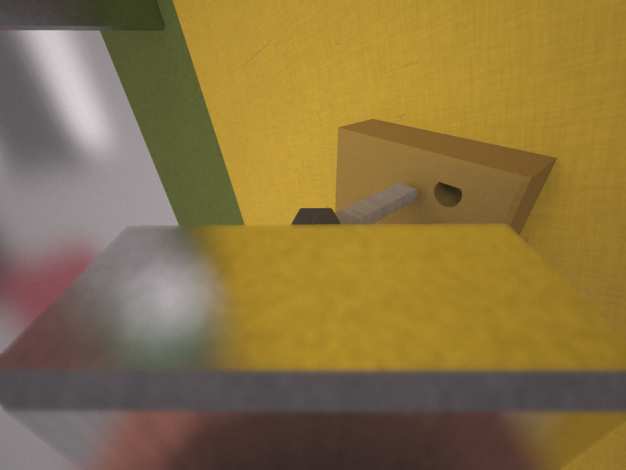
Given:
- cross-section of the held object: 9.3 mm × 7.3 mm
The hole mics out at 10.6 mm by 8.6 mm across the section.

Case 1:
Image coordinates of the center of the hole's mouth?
[447, 193]
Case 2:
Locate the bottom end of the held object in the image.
[406, 192]
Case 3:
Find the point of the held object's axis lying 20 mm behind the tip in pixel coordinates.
[375, 207]
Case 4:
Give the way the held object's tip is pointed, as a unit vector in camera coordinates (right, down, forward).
[0.74, -0.37, 0.57]
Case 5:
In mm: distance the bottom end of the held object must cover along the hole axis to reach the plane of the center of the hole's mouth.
6.8 mm
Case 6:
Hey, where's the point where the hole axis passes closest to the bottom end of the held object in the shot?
[437, 199]
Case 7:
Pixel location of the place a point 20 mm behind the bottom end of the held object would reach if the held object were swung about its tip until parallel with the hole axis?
[373, 208]
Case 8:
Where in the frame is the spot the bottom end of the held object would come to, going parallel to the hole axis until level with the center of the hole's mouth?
[415, 187]
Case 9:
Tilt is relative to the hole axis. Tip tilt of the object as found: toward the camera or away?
As found, the tip is tilted 2.2° away from the camera.
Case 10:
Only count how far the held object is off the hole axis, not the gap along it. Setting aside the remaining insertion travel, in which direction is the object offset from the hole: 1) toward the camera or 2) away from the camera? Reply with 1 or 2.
2
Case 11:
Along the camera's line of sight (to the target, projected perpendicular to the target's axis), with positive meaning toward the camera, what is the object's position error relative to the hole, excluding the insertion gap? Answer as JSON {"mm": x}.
{"mm": -10.2}
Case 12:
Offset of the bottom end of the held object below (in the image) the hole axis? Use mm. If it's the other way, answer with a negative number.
-8.2
